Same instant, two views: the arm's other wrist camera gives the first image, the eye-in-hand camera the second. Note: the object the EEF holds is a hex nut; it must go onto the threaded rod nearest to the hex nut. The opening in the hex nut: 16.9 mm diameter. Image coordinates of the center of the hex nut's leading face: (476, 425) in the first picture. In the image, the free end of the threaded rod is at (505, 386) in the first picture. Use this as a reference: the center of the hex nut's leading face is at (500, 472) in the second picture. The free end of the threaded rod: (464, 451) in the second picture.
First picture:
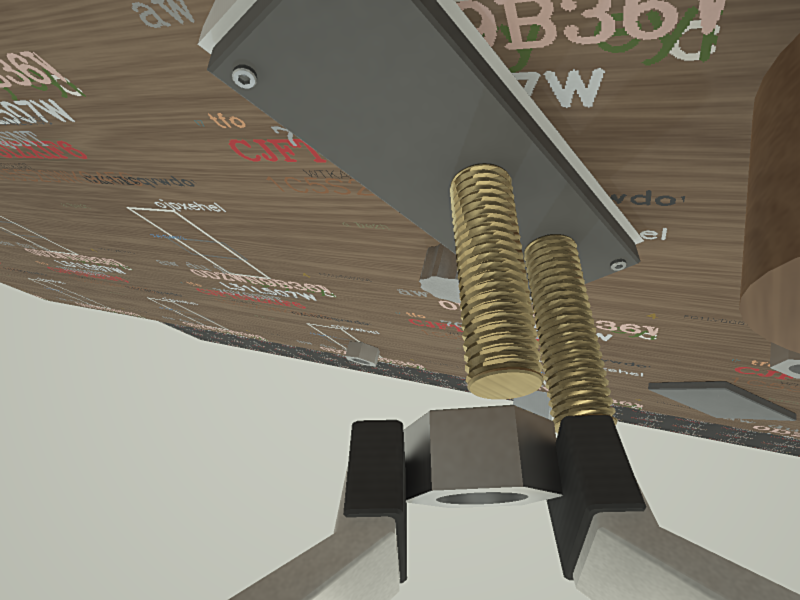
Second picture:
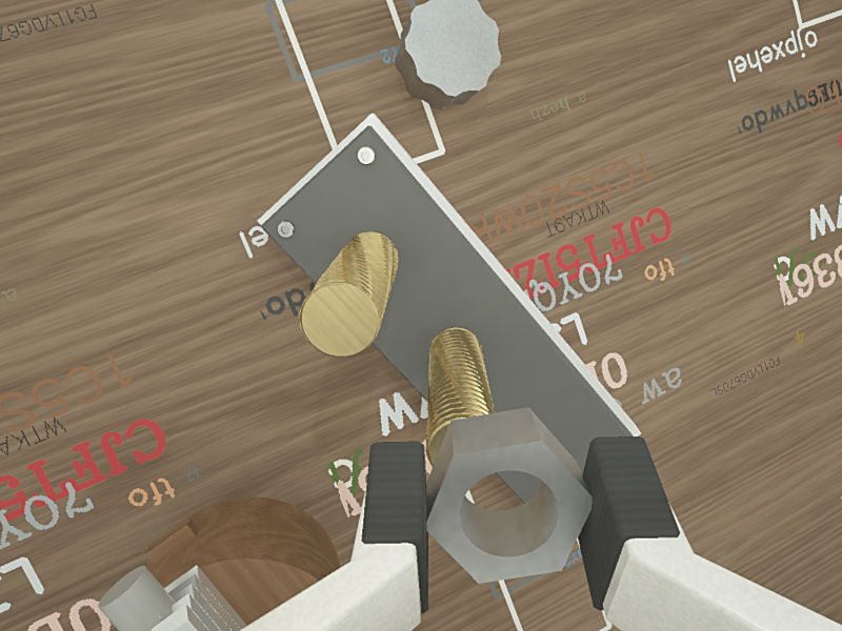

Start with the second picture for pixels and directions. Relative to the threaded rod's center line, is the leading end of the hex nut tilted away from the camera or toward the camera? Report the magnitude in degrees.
4° away

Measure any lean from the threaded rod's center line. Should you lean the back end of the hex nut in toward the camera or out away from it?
away

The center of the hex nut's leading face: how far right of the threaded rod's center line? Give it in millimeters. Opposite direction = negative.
6.6
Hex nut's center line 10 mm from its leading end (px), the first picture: (480, 478)
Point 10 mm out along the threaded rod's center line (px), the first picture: (511, 435)
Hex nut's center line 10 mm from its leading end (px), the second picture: (506, 502)
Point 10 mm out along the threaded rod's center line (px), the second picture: (466, 479)
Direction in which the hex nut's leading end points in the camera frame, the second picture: [0.00, -0.25, 0.97]
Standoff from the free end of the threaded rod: 7.8 mm
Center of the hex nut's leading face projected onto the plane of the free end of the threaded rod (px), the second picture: (496, 451)
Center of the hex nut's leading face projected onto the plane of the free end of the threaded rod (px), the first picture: (472, 387)

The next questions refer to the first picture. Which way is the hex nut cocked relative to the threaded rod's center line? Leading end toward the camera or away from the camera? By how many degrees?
4° toward

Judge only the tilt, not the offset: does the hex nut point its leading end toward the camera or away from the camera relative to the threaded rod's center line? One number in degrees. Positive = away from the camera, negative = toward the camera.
-4

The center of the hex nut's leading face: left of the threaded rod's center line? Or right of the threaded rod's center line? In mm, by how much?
6.6 mm left

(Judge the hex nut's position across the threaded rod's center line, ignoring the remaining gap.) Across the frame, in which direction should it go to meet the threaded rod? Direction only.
right
